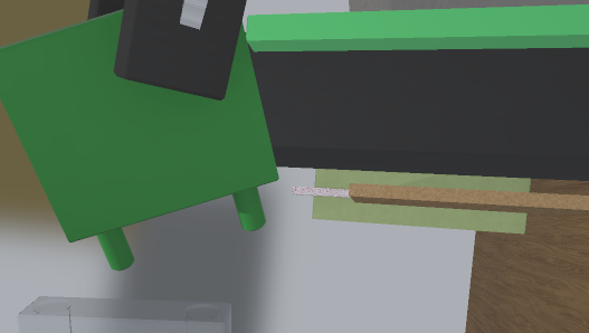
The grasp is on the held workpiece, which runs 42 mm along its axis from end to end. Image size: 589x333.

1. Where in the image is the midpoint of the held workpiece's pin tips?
(188, 245)

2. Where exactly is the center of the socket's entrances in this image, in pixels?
(126, 308)

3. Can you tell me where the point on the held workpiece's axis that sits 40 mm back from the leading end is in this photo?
(112, 28)

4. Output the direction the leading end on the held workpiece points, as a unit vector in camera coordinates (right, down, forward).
[0.26, 0.84, 0.47]

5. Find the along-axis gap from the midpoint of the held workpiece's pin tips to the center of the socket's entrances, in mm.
7.1 mm

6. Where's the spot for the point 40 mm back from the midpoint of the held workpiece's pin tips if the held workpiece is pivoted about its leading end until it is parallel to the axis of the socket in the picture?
(182, 19)

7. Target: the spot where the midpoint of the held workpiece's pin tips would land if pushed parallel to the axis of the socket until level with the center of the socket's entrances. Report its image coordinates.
(189, 280)

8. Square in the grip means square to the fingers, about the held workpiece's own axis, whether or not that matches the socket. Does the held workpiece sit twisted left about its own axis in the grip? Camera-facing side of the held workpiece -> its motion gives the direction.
Yes

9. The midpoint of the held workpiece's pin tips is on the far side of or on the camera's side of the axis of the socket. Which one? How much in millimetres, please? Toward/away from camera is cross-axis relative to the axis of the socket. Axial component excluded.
Far side, 12.1 mm

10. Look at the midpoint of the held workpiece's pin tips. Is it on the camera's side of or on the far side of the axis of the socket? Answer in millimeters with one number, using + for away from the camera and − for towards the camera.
12.1

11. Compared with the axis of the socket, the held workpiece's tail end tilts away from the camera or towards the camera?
Towards

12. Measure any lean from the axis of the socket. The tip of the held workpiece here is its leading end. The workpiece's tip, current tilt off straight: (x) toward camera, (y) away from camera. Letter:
y

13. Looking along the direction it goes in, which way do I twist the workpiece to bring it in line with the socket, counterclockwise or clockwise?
Twist it 12° clockwise.

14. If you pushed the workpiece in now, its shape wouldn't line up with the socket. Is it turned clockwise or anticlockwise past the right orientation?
It's turned anticlockwise past it.

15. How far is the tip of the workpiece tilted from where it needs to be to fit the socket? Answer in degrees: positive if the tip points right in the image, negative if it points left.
+16°

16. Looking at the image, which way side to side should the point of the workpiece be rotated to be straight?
Left
